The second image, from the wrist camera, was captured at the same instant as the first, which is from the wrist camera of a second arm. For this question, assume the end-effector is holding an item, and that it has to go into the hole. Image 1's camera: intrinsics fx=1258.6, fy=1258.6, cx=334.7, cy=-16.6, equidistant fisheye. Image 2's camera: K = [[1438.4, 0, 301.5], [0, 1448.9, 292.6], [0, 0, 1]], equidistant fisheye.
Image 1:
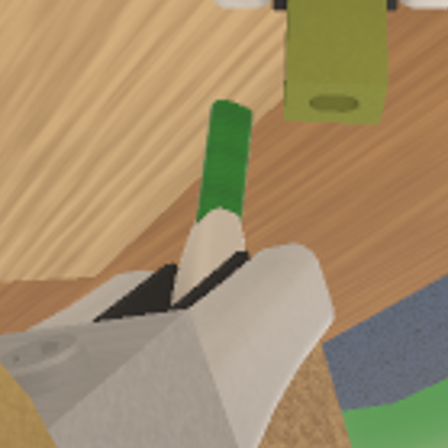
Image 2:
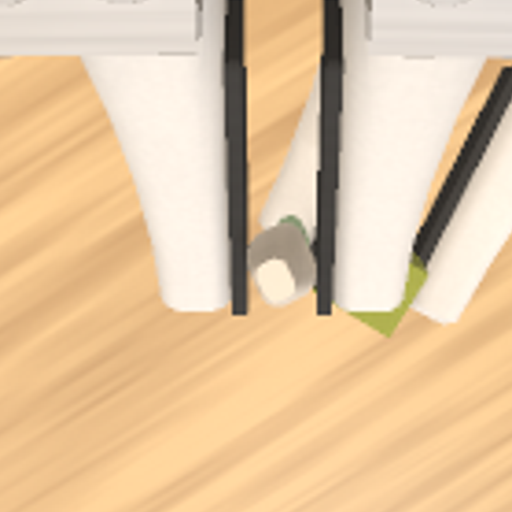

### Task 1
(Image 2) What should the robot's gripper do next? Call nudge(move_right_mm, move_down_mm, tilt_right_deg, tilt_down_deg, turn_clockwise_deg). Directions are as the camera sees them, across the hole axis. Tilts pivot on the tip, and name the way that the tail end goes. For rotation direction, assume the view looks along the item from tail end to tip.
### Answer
nudge(8.5, 5.4, 3, 2, -33)

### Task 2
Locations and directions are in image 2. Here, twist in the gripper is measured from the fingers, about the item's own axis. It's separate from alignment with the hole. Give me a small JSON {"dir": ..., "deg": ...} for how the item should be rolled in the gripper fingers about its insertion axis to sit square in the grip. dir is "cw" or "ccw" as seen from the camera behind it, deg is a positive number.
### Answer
{"dir": "cw", "deg": 26}

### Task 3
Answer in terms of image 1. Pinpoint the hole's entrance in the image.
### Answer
[334, 103]

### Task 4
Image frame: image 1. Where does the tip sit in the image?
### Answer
[232, 109]

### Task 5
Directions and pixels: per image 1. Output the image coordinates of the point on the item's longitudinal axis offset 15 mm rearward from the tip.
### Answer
[215, 250]

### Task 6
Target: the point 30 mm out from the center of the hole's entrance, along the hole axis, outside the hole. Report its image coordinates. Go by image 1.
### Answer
[332, 399]

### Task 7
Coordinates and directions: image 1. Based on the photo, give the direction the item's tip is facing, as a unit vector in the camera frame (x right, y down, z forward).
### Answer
[0.07, -0.83, 0.56]

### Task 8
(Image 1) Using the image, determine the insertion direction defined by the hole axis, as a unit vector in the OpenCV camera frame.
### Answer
[0.01, -0.83, 0.56]

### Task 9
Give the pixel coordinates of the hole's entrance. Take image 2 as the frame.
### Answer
[371, 283]

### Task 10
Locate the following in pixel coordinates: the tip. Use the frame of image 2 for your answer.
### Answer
[293, 235]

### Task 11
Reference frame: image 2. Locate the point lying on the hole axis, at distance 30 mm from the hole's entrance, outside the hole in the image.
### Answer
[390, 345]

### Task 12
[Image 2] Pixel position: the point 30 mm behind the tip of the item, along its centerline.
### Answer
[277, 276]

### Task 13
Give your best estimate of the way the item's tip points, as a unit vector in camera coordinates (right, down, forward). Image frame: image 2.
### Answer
[0.04, -0.15, 0.99]

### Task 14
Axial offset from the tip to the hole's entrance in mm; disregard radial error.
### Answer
1.2 mm

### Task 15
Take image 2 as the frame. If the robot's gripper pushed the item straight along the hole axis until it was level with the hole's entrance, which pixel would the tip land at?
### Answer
[293, 234]

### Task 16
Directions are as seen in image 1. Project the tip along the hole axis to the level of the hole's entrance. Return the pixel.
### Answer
[232, 98]

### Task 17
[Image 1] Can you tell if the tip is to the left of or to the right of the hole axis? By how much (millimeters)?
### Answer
Left, 10.0 mm

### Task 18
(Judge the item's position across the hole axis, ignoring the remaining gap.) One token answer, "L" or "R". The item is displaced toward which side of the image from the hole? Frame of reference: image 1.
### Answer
L
